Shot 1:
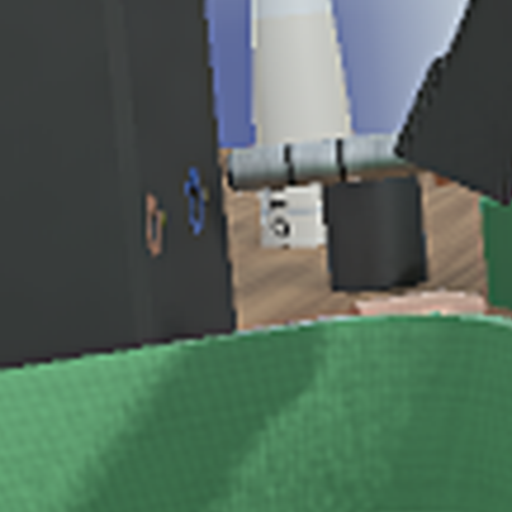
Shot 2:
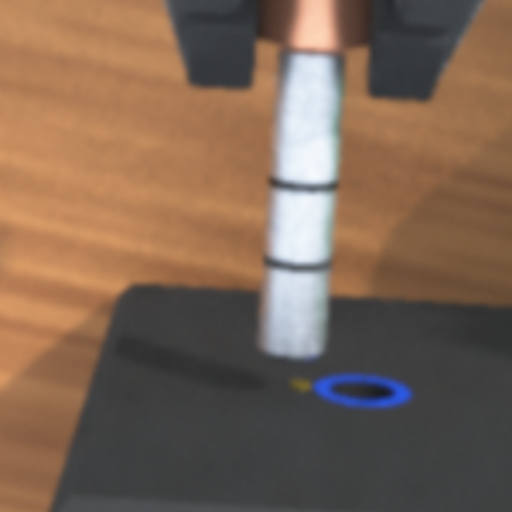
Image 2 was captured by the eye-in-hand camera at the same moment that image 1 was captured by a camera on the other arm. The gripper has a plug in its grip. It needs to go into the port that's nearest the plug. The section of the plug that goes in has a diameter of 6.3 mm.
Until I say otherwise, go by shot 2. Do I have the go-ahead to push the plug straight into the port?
Not yet. Move the plug 7.1 mm right and 3.4 mm to the far side. Then guide it straight in.
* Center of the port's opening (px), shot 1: [195, 200]
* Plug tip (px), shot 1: [228, 171]
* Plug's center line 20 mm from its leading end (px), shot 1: [363, 157]
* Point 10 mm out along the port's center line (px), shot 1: [263, 194]
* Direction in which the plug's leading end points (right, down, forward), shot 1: [-0.98, 0.11, 0.13]
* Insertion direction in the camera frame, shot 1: [-0.99, 0.10, 0.13]
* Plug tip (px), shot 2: [290, 355]
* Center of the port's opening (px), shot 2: [362, 390]
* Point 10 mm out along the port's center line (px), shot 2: [370, 291]
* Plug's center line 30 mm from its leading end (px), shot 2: [313, 40]
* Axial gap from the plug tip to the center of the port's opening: 4.0 mm
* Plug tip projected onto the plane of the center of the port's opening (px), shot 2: [287, 395]
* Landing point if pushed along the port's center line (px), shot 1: [201, 174]
